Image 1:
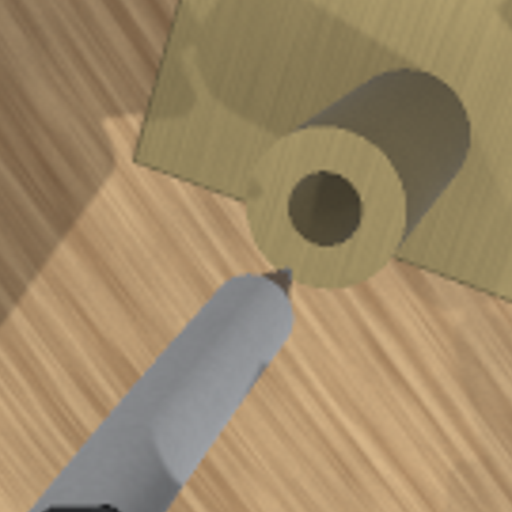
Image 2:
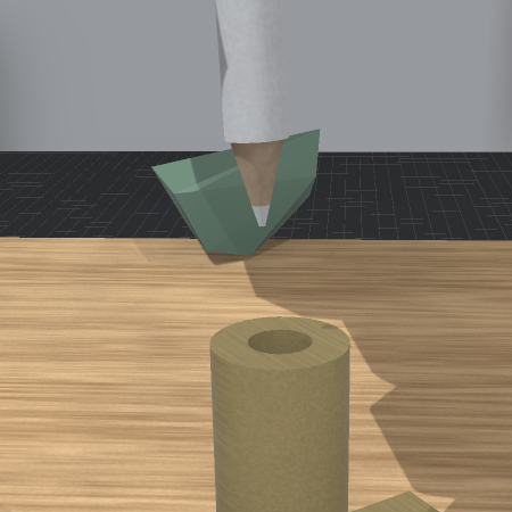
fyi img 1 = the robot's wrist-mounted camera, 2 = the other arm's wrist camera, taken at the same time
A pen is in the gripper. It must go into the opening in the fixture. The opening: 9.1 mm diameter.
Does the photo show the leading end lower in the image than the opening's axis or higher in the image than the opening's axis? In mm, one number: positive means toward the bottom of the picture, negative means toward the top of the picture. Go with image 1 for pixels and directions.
+2.7
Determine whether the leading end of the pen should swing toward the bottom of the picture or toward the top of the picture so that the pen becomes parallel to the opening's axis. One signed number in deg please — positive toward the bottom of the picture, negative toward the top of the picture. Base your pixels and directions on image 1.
+4
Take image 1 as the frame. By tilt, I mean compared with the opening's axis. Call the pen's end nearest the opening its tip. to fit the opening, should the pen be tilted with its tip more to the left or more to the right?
left
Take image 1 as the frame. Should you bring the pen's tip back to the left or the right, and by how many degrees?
The left, 2°
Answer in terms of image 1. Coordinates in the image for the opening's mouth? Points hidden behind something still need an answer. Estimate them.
(324, 209)
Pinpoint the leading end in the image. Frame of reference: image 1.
(288, 271)
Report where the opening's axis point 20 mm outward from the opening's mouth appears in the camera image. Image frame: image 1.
(275, 256)
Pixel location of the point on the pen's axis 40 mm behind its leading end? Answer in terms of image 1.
(147, 448)
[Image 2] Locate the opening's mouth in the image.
(279, 341)
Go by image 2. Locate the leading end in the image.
(262, 226)
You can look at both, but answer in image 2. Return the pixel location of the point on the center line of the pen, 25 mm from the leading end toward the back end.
(250, 36)
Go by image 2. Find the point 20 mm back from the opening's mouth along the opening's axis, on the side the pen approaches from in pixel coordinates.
(278, 202)
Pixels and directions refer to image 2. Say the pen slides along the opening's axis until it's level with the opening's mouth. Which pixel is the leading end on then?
(264, 337)
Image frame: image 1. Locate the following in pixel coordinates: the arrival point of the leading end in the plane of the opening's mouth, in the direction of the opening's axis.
(327, 231)
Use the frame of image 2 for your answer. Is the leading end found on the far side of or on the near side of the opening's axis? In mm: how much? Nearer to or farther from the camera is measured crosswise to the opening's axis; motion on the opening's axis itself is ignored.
Far side, 1.5 mm
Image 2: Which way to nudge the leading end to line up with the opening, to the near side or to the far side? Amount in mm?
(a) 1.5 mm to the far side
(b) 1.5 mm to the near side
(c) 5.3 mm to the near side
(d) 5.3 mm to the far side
b
